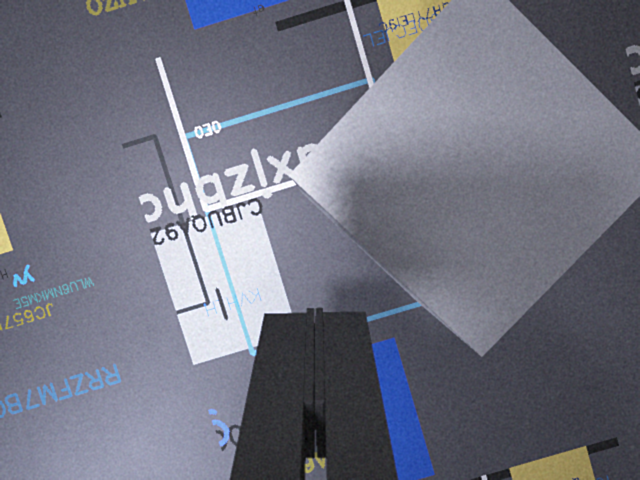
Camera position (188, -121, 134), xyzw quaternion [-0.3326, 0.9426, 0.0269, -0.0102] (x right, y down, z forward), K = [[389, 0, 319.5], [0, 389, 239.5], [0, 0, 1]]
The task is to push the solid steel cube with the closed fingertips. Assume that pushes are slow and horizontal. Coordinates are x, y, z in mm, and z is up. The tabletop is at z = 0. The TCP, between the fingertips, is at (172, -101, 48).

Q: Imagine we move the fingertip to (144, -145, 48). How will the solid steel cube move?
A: It slides, and turns counterclockwise by about 45° (seen from above).
